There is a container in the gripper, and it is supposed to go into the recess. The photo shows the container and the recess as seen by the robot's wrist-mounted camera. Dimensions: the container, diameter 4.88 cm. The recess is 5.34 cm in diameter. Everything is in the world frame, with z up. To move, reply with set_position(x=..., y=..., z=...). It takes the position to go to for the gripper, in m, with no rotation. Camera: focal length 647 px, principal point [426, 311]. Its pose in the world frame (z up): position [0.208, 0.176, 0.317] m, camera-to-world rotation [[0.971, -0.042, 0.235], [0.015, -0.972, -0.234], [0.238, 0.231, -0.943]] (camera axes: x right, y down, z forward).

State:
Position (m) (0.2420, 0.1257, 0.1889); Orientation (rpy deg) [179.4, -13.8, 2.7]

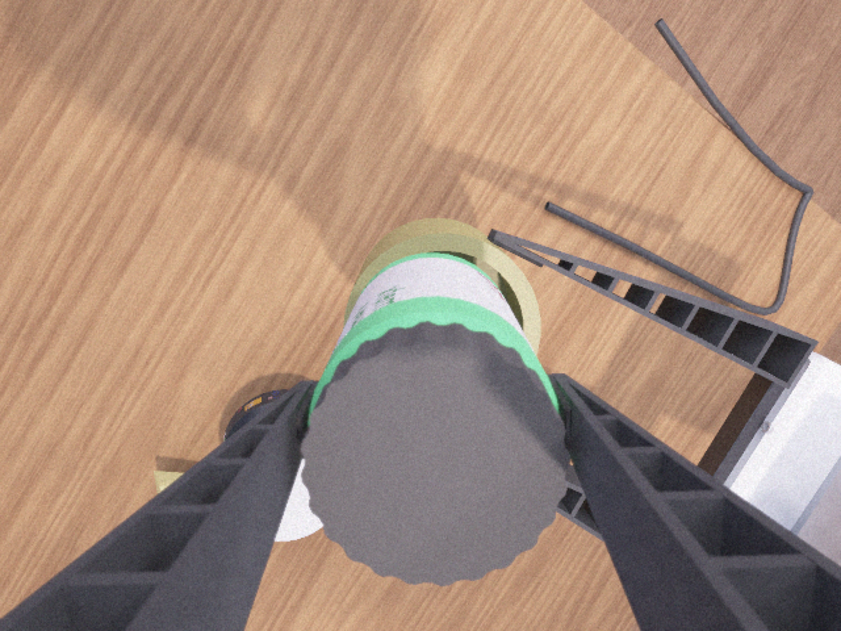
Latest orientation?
[179.4, -13.8, 2.7]
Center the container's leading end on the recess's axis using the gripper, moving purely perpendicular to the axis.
set_position(x=0.2461, y=0.1221, z=0.1898)
